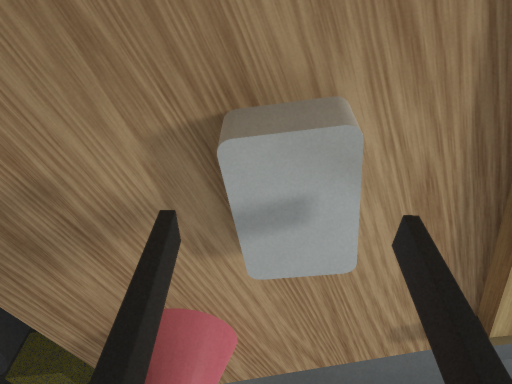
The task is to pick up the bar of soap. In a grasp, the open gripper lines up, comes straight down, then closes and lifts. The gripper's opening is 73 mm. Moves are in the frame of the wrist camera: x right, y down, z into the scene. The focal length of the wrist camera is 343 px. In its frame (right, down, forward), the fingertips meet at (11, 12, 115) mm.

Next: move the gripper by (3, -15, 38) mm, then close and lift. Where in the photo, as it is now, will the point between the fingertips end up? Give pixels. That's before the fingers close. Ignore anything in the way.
(285, 186)

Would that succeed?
Yes.
